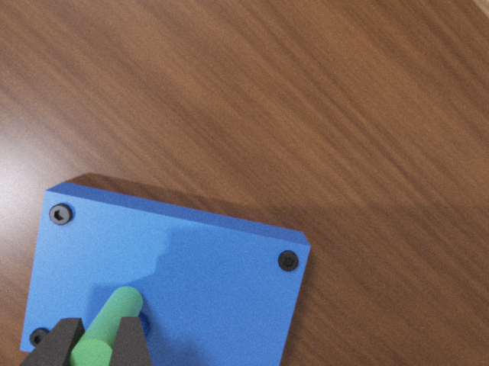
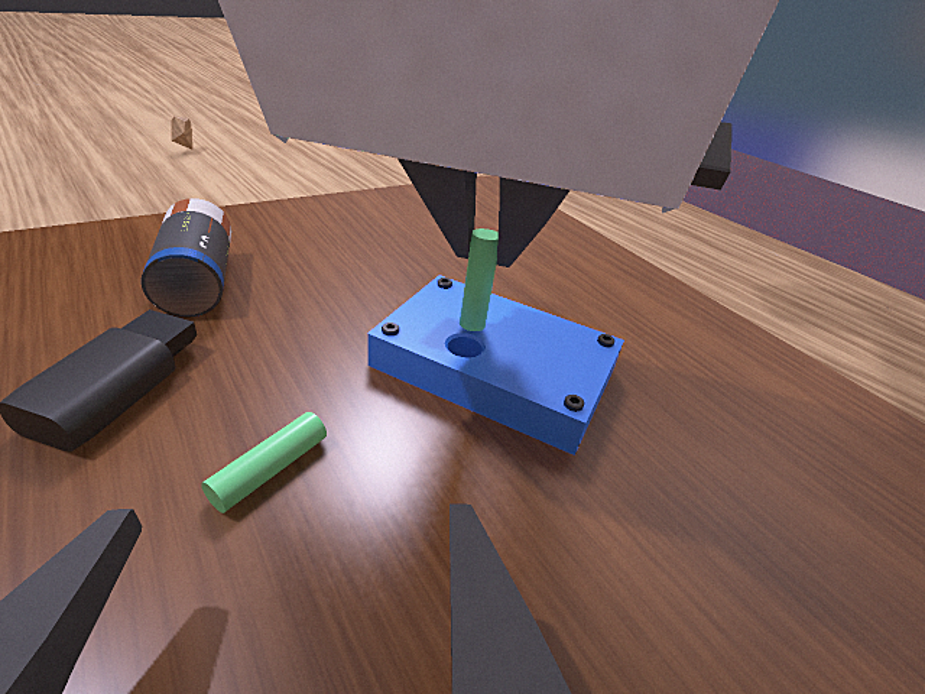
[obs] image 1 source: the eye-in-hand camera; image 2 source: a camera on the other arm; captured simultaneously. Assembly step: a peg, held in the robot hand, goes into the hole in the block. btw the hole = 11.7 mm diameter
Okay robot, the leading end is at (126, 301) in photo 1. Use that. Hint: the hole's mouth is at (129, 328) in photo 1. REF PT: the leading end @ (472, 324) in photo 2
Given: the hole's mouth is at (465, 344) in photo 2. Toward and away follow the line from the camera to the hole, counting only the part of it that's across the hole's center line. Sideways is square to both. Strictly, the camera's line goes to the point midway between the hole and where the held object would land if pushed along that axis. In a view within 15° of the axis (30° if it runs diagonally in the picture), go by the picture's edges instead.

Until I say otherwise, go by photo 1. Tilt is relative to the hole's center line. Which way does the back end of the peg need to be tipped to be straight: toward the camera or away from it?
The back end needs to be tipped away from the camera.

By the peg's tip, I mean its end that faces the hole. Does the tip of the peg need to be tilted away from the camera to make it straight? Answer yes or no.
no

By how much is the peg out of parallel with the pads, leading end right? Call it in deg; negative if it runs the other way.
-0.6

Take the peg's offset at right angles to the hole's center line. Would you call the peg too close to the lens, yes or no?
Yes

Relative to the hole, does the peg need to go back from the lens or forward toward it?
Back from the lens, 8.5 mm.
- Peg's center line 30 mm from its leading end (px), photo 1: (96, 353)
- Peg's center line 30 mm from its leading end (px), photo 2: (485, 242)
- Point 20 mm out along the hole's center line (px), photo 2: (471, 293)
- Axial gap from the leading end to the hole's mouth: 2.3 mm
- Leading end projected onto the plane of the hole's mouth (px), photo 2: (471, 329)
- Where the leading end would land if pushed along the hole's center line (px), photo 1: (128, 298)

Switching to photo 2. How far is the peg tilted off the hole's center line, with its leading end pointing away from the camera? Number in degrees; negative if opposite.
-4.3

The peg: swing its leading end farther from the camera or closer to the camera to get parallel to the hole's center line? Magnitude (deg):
Farther, 4.3 deg
